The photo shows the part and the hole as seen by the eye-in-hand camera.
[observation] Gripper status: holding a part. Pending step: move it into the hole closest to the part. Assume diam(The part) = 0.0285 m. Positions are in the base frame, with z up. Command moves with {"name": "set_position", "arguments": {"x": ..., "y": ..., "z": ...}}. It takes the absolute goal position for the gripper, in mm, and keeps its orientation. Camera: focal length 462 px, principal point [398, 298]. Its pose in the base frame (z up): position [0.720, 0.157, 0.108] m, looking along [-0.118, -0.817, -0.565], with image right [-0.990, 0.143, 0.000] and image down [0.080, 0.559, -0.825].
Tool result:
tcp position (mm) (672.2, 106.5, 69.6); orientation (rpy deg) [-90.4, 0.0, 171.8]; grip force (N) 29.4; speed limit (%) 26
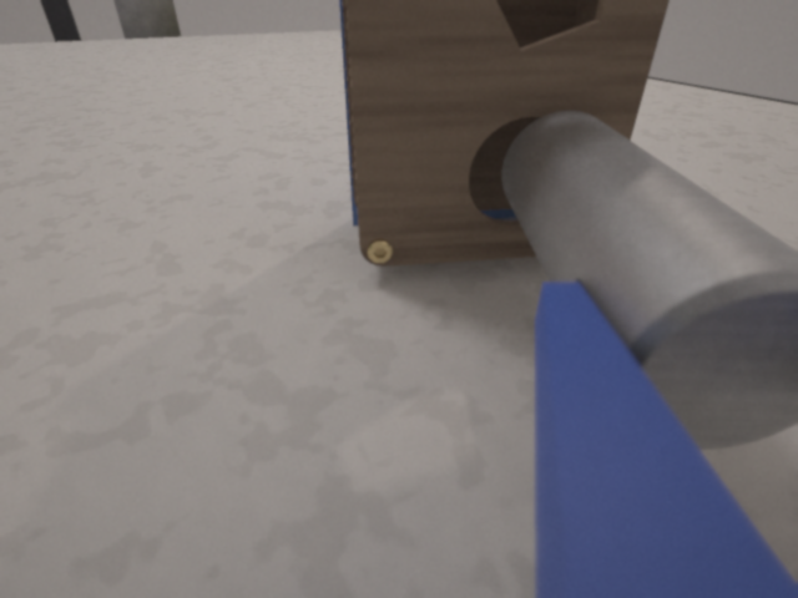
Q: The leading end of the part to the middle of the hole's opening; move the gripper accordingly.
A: {"name": "set_position", "arguments": {"x": 680.2, "y": 104.6, "z": 67.5}}
